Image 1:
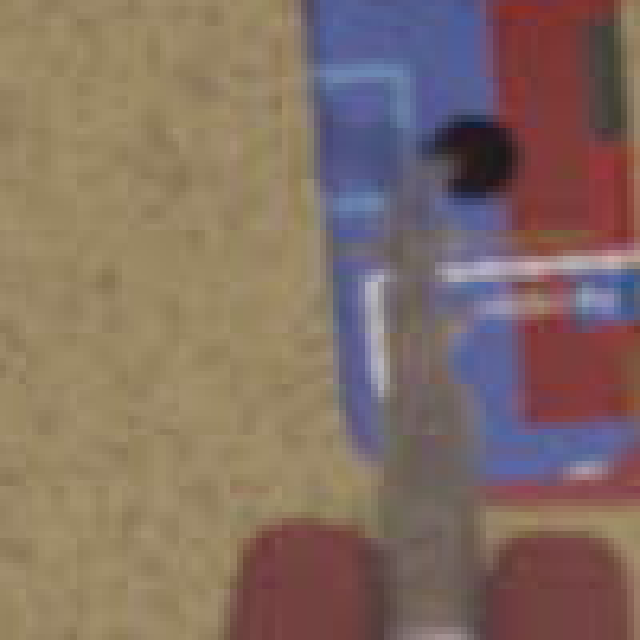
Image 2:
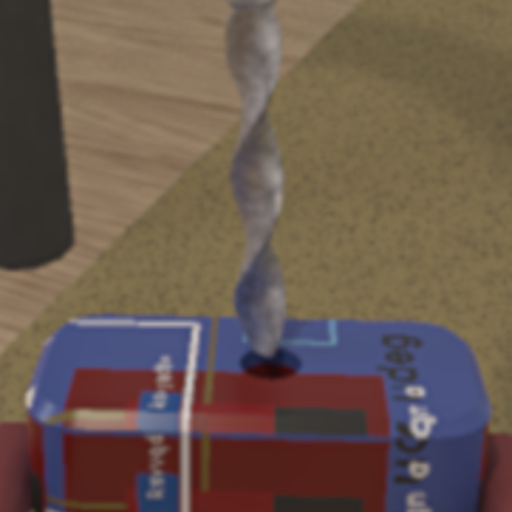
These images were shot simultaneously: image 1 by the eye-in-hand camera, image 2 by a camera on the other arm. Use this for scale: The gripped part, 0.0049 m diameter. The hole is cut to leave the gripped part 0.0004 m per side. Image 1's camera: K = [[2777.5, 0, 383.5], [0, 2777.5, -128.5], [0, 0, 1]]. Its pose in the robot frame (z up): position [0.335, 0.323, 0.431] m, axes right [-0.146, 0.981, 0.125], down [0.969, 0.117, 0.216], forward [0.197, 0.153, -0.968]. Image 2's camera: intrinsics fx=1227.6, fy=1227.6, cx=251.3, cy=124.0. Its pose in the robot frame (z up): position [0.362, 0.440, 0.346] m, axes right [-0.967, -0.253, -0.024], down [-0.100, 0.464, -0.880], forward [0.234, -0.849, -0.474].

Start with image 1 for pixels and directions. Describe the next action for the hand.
Tilt the gripped part's tail end 2° to the near side, pivoting on its leading end. Shift the gripped part 3.0 mm right and 1.3 mm to the near side. Then slide it straight in.
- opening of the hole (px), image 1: (473, 158)
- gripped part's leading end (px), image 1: (422, 178)
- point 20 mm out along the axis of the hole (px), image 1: (472, 270)
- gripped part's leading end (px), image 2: (260, 343)
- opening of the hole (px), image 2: (270, 363)
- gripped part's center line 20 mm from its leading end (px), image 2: (255, 141)
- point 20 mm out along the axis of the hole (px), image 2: (276, 155)
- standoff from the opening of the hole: 0.2 mm
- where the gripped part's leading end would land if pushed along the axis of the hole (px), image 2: (260, 345)
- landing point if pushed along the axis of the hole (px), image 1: (422, 177)
